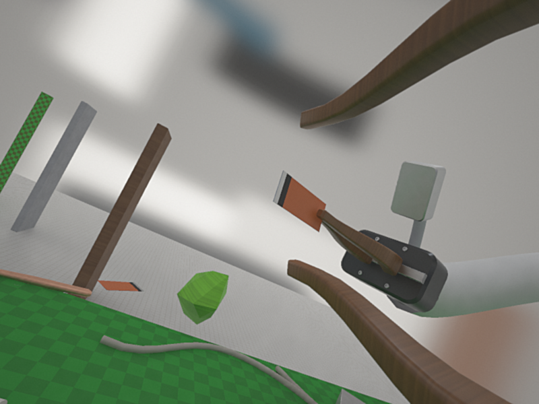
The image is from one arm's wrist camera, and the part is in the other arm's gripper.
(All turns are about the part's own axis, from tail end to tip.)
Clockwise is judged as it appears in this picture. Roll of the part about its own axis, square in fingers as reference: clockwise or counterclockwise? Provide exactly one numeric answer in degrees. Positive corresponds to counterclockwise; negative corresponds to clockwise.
17
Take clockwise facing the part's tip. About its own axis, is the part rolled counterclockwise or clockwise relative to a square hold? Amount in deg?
counterclockwise, 17°
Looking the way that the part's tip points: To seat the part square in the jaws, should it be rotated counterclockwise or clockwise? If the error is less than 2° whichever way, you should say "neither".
counterclockwise
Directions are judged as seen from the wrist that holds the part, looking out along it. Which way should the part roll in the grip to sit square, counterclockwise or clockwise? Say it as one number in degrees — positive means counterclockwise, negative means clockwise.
17
